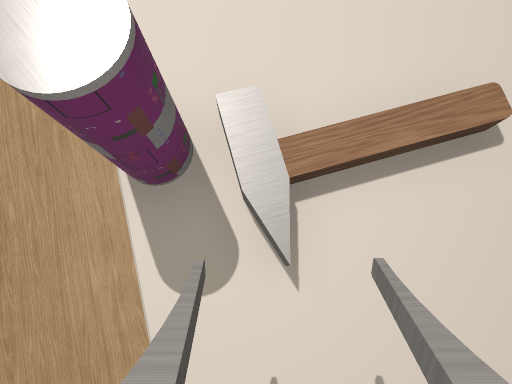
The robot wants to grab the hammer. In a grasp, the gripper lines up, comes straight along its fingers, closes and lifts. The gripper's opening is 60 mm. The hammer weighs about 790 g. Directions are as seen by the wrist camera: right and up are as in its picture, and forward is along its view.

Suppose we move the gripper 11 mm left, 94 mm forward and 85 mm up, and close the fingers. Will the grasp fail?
Yes

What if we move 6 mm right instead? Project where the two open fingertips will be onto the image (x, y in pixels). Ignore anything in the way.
(221, 266) and (388, 265)

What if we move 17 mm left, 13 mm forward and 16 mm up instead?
(166, 218) and (318, 217)
